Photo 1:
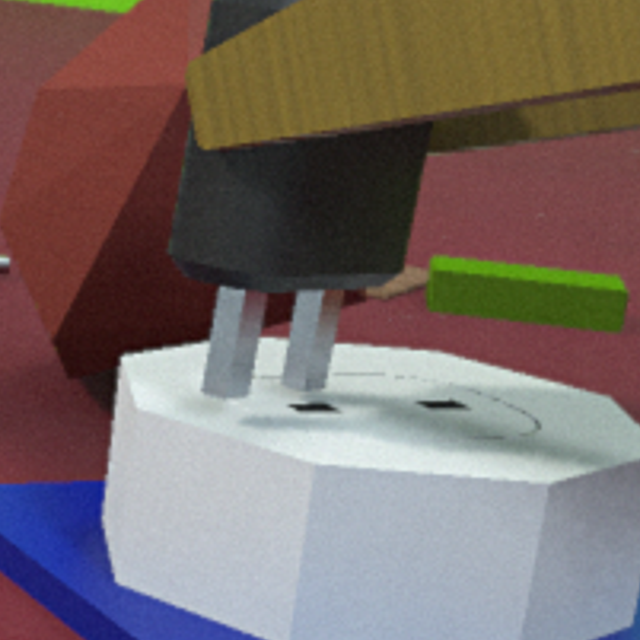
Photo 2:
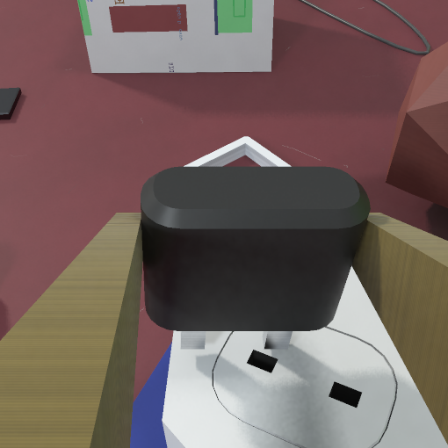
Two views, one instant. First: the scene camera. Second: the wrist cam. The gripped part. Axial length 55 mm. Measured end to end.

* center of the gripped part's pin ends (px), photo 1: (264, 392)
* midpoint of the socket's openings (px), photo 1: (379, 406)
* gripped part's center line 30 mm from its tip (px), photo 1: (304, 180)
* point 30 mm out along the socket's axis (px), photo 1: (411, 200)
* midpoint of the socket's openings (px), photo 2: (302, 377)
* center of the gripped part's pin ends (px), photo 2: (233, 343)
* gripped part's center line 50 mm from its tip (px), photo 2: (253, 204)
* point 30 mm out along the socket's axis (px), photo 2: (312, 304)
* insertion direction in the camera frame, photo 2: [0.09, 0.71, 0.69]
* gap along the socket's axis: 2.3 mm
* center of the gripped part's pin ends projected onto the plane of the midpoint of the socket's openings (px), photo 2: (233, 348)
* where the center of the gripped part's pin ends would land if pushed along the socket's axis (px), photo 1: (262, 408)

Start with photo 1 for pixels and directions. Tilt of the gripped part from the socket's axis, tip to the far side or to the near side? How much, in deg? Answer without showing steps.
near side, 4.4°

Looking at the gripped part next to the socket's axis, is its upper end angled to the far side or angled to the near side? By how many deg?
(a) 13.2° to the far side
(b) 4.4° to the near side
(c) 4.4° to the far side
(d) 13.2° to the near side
c

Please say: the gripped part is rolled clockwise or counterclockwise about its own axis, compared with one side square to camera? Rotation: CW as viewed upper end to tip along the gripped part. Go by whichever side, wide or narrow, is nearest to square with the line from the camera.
clockwise

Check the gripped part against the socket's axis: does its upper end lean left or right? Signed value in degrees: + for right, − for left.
+2.7

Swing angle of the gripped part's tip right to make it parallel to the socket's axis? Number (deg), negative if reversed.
+2.7

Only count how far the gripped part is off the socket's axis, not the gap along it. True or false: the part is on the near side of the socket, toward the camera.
True

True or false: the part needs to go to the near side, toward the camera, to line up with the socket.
False

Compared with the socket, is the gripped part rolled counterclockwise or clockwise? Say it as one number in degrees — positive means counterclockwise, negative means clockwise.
+29.1

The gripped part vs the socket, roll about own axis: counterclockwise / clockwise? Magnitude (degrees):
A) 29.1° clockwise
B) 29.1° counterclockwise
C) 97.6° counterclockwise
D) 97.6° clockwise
B

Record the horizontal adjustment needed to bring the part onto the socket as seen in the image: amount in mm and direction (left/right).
16.4 mm right

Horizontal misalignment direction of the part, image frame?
left

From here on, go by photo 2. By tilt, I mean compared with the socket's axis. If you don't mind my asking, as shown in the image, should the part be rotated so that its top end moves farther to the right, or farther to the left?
Its top end should move 5.1° farther to the left.

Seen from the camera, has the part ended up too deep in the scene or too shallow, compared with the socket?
Too deep

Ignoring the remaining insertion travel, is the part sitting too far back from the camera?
Yes.
